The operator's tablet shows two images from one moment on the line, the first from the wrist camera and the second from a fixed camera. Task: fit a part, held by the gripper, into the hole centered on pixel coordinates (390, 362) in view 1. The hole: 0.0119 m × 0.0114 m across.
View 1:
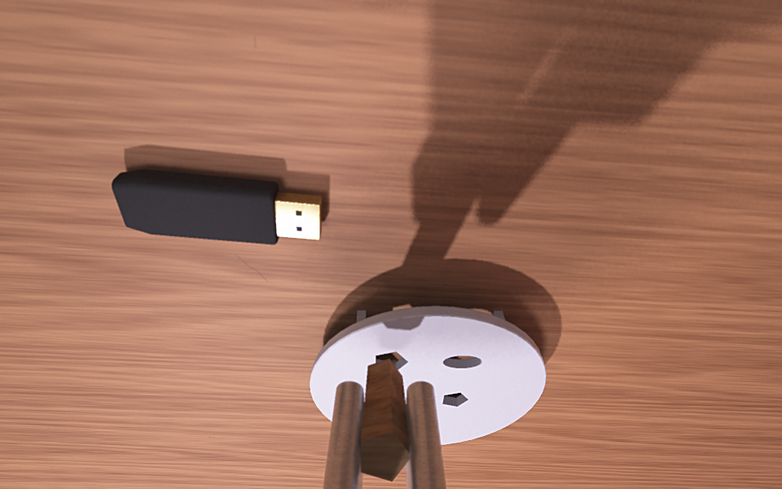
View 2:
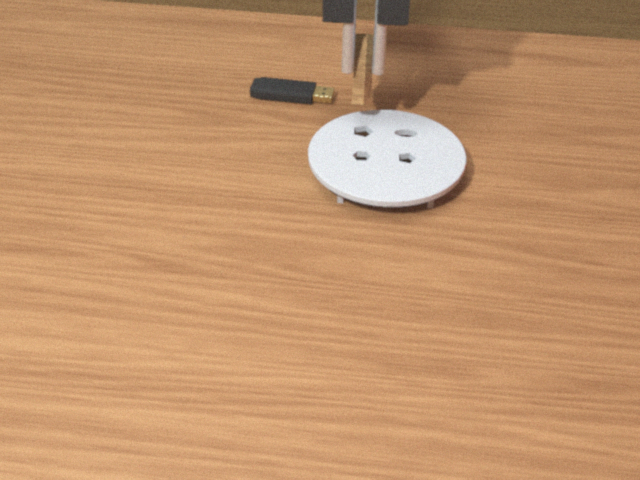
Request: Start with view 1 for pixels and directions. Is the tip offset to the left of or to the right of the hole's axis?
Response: Left
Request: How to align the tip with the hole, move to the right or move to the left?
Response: Right
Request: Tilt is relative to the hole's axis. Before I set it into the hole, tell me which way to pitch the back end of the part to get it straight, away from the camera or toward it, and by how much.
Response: Away from the camera by 33°
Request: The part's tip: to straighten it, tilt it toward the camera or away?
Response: Toward, by 33°.
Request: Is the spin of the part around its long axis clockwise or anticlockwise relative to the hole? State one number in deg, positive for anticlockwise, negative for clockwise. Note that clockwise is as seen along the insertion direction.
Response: 0
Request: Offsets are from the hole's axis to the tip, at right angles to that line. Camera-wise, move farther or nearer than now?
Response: Farther
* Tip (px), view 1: [383, 376]
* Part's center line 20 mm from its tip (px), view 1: [383, 409]
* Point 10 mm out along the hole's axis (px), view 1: [390, 388]
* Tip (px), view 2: [360, 104]
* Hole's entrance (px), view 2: [362, 131]
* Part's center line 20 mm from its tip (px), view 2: [362, 68]
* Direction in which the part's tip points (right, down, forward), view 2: [-0.05, 0.99, 0.15]
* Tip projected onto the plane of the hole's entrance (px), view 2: [359, 121]
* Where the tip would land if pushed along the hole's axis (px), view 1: [383, 344]
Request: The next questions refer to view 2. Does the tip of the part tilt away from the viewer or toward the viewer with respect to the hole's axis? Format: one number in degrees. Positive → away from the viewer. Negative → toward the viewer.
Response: -33
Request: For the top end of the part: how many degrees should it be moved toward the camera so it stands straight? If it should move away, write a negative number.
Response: +33°
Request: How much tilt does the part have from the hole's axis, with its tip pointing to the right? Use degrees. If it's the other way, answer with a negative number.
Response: 0
